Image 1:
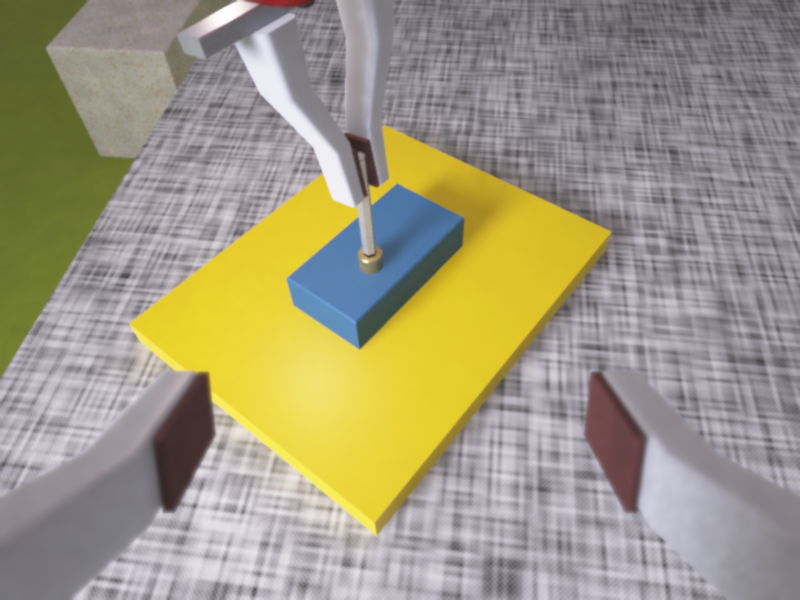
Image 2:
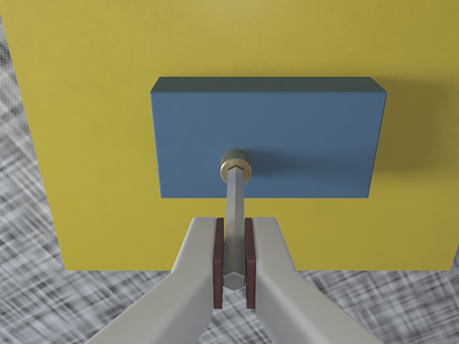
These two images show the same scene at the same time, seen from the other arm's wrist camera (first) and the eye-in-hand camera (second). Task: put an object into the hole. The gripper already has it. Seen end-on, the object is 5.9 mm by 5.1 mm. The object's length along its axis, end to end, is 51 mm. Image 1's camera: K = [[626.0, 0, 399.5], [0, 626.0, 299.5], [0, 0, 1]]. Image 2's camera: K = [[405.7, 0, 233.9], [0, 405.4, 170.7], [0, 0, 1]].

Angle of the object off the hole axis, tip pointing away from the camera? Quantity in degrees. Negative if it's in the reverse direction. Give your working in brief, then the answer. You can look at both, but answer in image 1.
Tip at [369, 250]
50 mm back along its center line: [359, 159]
If it were straight, that would be at [360, 159]
The difference has a component of 0.5 px towards the camera
At about 1.73 px/mm, that's 0.5 / 1.73 = 0.3 mm
Its back end leans asin(0.3 / 50) = 0° that way
Answer: 0
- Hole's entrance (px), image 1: [370, 252]
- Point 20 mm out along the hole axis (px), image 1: [366, 219]
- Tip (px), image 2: [235, 174]
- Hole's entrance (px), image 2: [235, 172]
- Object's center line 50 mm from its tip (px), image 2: [234, 278]
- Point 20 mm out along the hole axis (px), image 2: [236, 204]
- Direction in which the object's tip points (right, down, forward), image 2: [0.01, -0.47, 0.88]
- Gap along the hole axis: 1.2 mm
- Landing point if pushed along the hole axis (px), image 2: [235, 172]
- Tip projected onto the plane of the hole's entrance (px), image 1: [369, 252]
